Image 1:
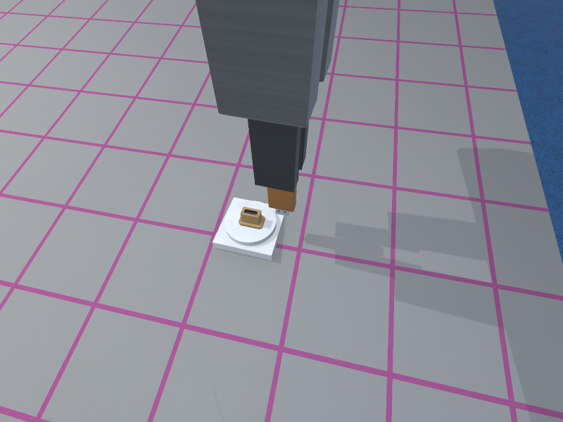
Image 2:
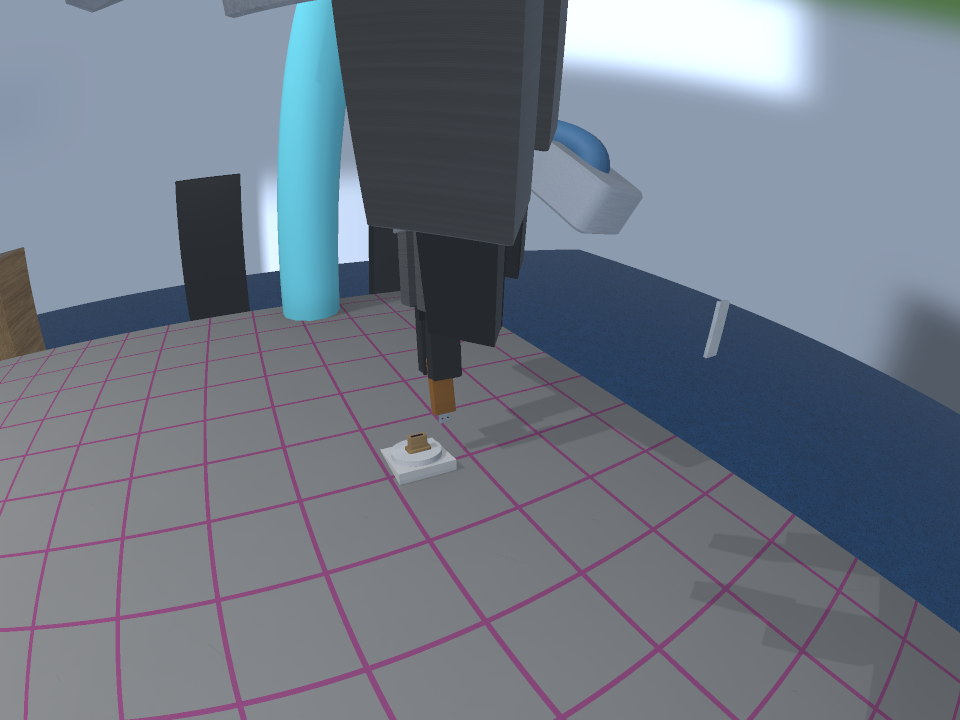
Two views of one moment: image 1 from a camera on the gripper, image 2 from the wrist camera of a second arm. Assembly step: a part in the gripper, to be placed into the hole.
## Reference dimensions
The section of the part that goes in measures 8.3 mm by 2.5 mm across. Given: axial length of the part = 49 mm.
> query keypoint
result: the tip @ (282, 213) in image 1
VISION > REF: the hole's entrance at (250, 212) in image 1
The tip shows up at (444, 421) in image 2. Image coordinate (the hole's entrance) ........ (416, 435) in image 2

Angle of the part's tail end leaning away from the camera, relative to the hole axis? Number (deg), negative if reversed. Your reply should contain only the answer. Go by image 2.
1
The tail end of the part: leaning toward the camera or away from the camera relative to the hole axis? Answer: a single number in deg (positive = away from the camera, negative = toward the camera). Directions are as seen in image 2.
1
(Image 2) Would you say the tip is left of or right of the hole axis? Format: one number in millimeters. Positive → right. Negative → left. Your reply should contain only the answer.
19.0
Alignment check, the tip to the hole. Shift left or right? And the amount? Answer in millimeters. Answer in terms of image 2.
left, 19.0 mm
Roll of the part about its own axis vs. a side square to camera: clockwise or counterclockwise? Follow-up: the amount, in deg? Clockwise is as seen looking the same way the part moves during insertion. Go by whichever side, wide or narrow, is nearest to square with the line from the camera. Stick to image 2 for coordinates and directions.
Can't tell exactly from this view: somewhere between 14° counterclockwise and 51° counterclockwise. A closer look or another angle would help.
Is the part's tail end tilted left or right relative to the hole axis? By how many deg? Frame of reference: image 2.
left, 2°
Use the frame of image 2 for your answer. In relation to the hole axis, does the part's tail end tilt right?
no
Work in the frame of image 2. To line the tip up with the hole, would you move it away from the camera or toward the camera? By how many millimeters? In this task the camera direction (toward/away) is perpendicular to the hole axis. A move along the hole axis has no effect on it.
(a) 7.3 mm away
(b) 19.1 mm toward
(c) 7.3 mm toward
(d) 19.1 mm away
c
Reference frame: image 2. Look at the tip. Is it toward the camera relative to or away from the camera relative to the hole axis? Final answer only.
away
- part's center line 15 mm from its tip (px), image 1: (282, 196)
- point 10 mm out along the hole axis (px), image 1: (249, 201)
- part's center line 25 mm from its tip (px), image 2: (441, 385)
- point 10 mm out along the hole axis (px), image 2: (415, 421)
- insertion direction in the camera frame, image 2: [0.03, 0.96, 0.26]
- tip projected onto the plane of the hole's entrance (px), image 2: (445, 428)
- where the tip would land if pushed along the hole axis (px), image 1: (282, 218)
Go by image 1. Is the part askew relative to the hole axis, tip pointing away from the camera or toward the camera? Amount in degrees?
toward, 2°
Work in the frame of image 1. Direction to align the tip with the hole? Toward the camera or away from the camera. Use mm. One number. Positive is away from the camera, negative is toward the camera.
6.8
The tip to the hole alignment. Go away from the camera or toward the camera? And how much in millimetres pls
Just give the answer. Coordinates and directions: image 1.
away, 6.8 mm
